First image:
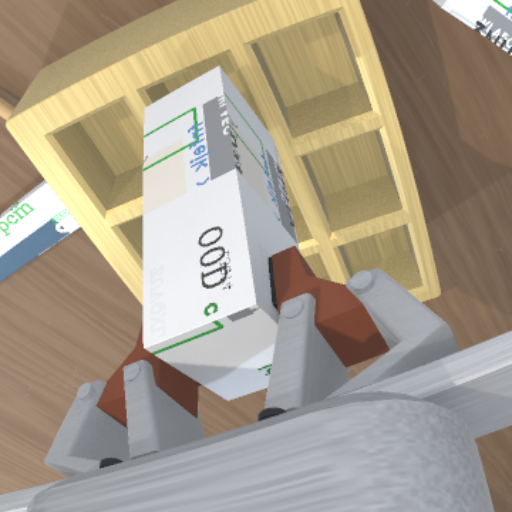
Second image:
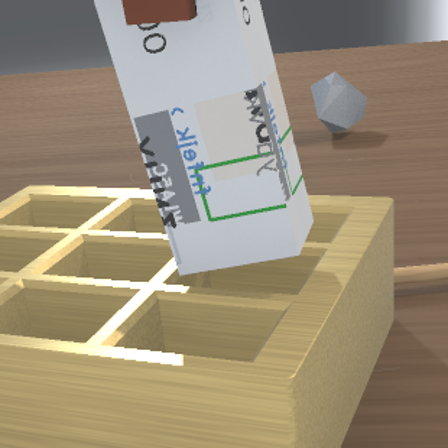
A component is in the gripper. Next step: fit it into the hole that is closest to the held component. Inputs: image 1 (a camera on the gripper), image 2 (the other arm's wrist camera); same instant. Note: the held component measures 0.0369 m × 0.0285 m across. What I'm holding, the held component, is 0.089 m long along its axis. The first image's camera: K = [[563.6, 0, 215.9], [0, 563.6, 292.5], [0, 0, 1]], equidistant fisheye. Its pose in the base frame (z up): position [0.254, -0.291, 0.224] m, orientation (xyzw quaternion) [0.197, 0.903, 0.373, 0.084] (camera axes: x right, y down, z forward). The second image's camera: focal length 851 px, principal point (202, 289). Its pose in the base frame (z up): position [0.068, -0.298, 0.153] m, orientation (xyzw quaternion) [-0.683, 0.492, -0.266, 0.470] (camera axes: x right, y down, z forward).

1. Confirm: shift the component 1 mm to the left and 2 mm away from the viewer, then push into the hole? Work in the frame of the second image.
No. Swing the component's tail end 10 degrees to the right and 4 degrees toward the viewer, pivoting on its tip. Turn it 7 degrees clockwise, as seen from its tail end. Then make that move, and slide it straight in.
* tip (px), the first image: (211, 123)
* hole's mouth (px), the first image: (209, 120)
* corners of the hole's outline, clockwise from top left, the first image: (144, 92), (227, 56), (271, 149), (194, 178)
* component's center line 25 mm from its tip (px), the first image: (217, 173)
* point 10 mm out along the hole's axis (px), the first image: (209, 134)
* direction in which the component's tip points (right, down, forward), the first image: [-0.08, -0.81, 0.58]
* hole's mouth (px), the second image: (246, 265)
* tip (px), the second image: (248, 248)
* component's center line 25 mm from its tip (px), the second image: (226, 170)
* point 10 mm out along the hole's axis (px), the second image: (243, 235)
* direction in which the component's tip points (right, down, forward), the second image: [0.27, 0.90, 0.34]
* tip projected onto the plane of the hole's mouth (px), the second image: (250, 268)
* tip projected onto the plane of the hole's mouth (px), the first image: (211, 114)

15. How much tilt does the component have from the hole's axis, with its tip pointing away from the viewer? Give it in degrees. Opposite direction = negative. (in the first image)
-10

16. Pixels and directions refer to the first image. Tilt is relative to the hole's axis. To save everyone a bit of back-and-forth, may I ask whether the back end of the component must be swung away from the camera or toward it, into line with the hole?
Toward

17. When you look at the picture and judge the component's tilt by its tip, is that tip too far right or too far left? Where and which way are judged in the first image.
The tip is too far left.
